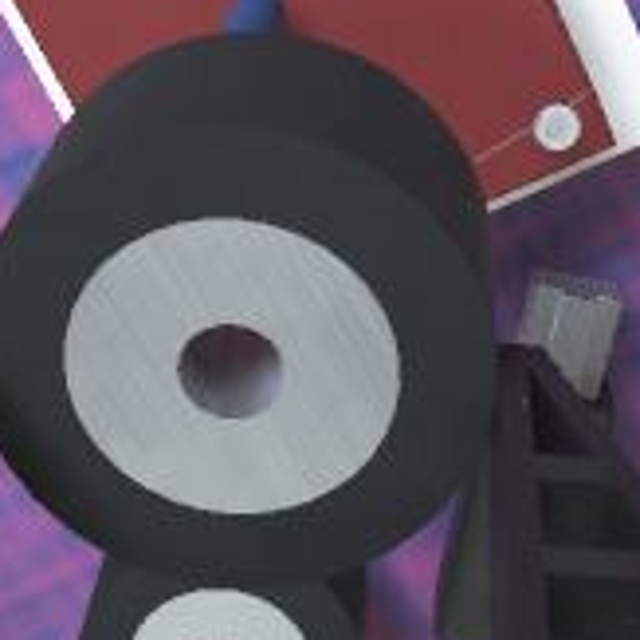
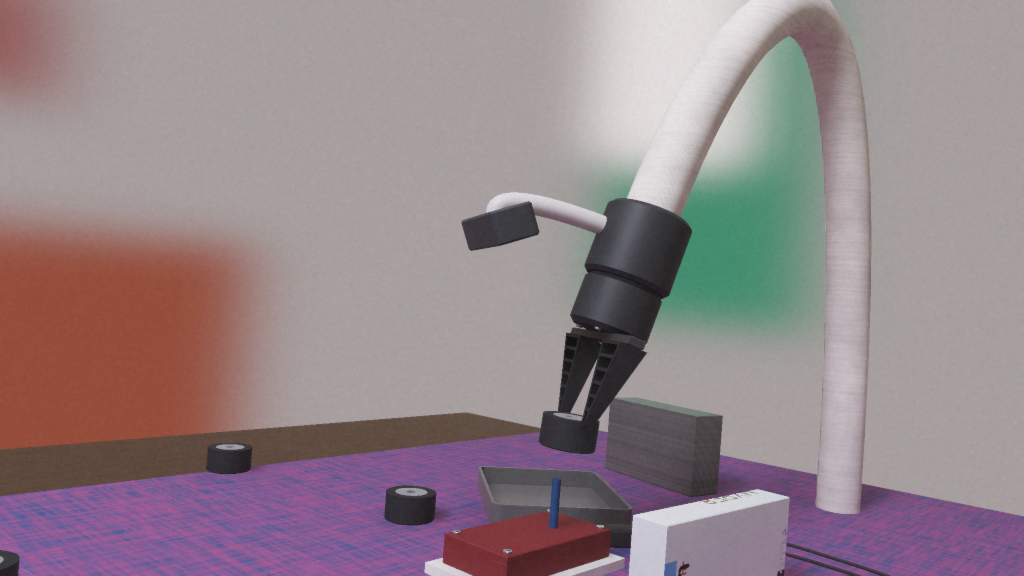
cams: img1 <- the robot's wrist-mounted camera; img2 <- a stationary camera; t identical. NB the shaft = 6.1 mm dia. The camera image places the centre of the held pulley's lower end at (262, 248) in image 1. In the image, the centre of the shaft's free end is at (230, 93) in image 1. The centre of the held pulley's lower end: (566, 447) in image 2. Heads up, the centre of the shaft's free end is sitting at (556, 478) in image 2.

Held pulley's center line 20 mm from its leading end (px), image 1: (233, 363)
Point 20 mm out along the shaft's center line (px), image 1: (208, 158)
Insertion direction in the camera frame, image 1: [0.02, -0.36, 0.93]
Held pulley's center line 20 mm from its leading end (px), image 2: (571, 418)
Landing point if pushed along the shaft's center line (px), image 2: (564, 477)
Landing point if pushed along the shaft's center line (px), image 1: (279, 170)

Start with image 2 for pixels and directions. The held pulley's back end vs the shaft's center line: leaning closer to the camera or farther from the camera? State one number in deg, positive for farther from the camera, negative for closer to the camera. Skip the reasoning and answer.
0

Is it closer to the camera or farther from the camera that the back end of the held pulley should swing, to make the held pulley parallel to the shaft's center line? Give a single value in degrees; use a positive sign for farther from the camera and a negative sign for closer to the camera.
0

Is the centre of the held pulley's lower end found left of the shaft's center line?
No

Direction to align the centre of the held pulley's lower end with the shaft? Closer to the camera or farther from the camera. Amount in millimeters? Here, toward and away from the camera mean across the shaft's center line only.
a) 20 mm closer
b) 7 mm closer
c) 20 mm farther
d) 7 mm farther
b

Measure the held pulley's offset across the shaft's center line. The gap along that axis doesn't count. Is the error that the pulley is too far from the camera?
Yes

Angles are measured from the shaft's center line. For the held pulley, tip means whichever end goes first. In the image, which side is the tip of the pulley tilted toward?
Left

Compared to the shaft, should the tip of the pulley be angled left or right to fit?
Right.

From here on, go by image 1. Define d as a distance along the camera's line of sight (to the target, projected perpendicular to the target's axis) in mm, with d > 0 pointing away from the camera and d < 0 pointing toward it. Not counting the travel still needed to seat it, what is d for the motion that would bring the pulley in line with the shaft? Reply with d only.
-6

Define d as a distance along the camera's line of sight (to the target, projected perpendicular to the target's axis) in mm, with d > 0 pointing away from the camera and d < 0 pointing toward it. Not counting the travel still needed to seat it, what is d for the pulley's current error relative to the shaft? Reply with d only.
6
